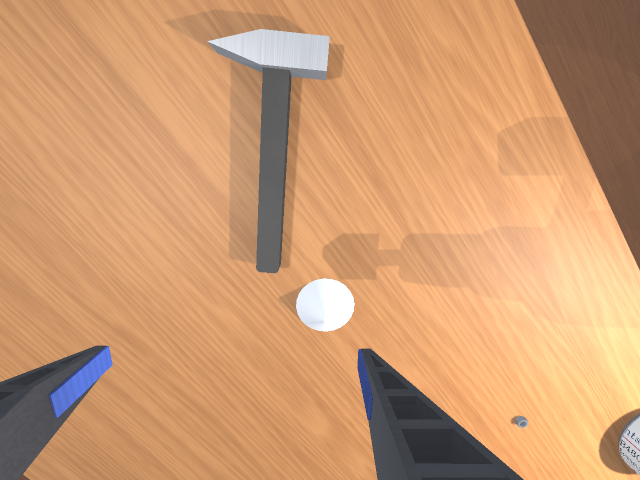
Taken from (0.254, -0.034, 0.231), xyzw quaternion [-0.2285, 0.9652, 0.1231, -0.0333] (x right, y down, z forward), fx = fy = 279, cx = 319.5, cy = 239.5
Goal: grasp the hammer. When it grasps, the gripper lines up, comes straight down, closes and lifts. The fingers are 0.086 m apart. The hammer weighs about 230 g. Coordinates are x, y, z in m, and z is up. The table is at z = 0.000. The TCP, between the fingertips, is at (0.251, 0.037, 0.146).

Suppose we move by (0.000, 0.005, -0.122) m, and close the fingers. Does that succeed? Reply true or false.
false

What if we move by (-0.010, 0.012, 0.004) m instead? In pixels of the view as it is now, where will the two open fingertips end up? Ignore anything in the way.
(120, 401) and (367, 403)

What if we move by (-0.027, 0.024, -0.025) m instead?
(191, 381) and (376, 383)

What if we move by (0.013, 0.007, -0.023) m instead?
(115, 320) and (316, 323)

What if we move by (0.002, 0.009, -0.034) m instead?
(154, 322) and (335, 324)

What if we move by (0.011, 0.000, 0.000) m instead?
(80, 343) and (330, 346)

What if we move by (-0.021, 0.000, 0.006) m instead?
(158, 391) and (413, 393)

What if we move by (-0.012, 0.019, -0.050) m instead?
(188, 330) and (346, 332)

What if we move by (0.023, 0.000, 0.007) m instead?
(22, 342) and (297, 346)
